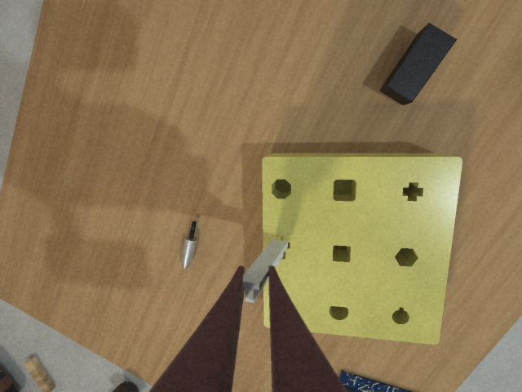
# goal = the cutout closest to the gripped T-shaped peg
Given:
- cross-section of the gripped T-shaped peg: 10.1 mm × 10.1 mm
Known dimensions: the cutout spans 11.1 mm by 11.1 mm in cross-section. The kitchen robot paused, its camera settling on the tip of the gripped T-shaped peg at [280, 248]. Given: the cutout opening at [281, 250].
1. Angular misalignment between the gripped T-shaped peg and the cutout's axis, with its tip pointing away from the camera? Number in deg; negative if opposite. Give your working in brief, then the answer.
Tip at [280, 248]
50 mm back along its center line: [251, 289]
If it were straight, that would be at [268, 289]
The difference has a component of 6.0 px away from the camera
At about 1.93 px/mm, that's 6.0 / 1.93 = 3.1 mm
Its tail end leans asin(3.1 / 50) = 4° that way, so its tip points towards the camera
Answer: -4

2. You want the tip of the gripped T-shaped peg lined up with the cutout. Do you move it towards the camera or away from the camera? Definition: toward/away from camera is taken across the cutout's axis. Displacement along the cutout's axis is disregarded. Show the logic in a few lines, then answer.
Tip at [280, 248], cutout at [281, 250]
Gap along the axis ≈ 5.2 mm
Pushed straight in, it lands at [281, 245]
Its miss has a component of 5.1 px towards the camera
Scale that way ≈ 1.45 px/mm
Offset = 5.1 / 1.45 = 3.5 mm
Answer: Away
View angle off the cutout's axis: 23°
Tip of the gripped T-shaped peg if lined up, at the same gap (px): [280, 253]
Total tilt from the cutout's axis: 10°
